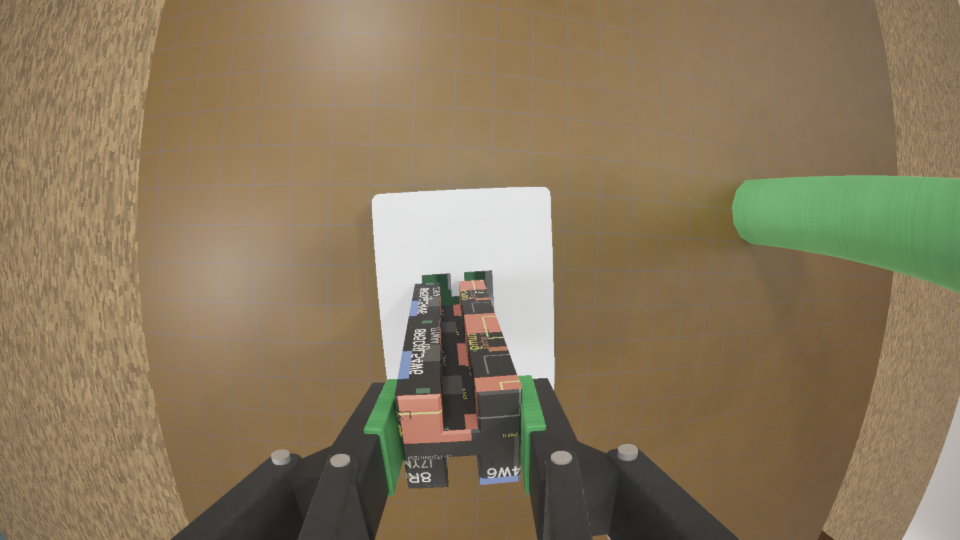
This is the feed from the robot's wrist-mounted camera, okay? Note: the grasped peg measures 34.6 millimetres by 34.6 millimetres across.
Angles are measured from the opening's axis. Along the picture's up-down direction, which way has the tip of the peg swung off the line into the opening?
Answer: Upward
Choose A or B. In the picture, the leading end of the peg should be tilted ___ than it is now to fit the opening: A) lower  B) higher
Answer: A
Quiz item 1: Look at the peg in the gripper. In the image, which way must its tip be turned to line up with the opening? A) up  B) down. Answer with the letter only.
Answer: B
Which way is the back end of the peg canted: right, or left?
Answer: It's canted left.
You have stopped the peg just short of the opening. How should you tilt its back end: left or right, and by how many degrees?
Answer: Right, 3.8°
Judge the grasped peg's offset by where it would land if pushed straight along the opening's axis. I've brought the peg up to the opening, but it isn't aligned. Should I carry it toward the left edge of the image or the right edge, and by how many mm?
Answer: The right edge, 4.9 mm
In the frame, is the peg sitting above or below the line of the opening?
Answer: Below
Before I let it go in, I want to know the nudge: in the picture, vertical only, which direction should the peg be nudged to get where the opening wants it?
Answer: Up
